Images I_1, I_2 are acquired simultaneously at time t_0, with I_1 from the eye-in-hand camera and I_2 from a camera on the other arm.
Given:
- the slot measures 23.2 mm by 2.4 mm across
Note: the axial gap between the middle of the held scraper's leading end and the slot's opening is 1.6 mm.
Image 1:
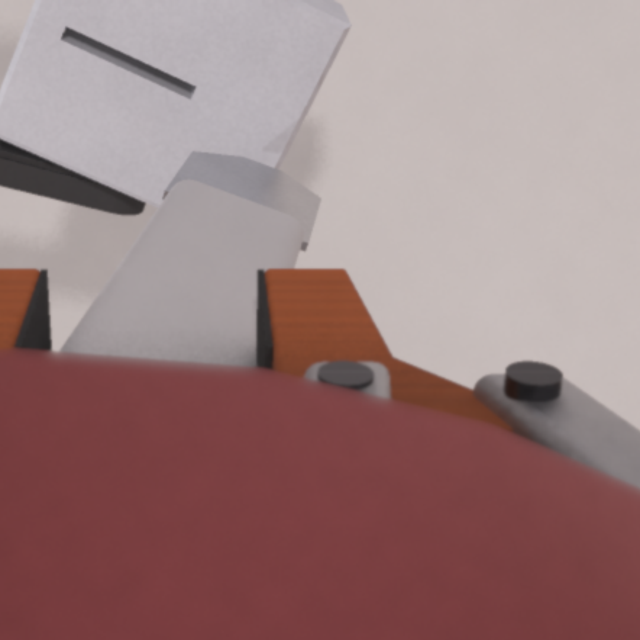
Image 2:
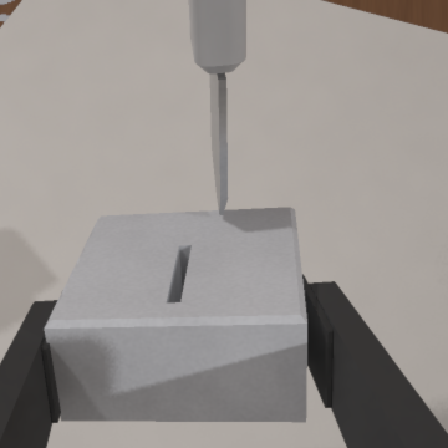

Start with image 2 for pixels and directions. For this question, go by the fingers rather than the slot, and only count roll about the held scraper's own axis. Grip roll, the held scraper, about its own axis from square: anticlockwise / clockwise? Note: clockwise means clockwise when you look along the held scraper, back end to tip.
clockwise
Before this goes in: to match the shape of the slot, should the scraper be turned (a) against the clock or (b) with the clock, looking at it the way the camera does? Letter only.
b
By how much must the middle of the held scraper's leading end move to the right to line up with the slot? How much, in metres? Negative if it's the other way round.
-0.0083
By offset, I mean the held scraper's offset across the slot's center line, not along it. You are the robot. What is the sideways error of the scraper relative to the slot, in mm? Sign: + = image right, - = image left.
+8.3 mm
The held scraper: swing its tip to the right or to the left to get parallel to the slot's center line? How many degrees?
right, 1 degree
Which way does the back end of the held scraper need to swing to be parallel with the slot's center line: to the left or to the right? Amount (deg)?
left, 1 degree
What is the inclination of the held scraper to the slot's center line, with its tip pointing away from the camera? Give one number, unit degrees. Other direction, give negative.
9
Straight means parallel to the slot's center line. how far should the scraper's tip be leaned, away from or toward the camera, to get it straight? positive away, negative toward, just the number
-9°
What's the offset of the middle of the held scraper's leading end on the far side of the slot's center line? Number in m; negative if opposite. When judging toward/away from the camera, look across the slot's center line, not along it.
0.0262
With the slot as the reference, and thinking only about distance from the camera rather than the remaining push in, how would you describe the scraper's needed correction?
Closer to the camera
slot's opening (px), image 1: (129, 63)
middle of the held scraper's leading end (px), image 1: (261, 165)
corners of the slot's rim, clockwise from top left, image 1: (65, 26), (196, 86), (190, 99), (60, 39)
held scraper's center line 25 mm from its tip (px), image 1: (240, 210)
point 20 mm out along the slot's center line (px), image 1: (119, 93)
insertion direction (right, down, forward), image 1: [0.01, -0.44, 0.90]
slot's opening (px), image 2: (179, 271)
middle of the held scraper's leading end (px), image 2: (219, 207)
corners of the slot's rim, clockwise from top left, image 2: (179, 245), (191, 245), (180, 302), (166, 302)
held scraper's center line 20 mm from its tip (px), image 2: (218, 113)
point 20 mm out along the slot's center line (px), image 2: (170, 160)
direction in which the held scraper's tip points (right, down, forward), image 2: [0.10, 0.78, 0.62]
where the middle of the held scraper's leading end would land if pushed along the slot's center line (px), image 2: (220, 214)
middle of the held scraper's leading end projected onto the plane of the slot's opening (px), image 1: (261, 162)
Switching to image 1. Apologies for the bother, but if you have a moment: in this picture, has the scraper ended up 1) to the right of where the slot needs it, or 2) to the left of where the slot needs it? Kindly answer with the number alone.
1
